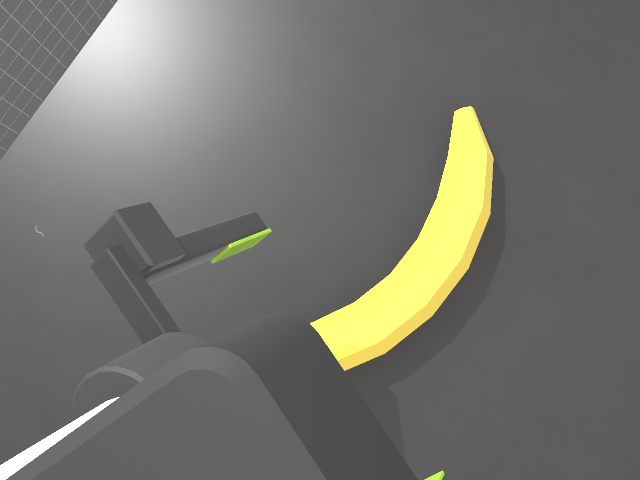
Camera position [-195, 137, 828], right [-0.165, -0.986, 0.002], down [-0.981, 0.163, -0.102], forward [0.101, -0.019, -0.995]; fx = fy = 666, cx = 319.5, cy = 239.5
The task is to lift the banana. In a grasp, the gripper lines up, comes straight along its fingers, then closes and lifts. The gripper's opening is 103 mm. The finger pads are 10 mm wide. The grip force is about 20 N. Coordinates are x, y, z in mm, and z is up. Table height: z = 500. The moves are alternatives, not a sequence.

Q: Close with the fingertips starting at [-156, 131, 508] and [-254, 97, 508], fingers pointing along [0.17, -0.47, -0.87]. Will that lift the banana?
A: Yes

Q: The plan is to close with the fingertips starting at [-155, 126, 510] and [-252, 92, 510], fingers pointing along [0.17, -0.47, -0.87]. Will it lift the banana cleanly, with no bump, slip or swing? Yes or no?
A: Yes
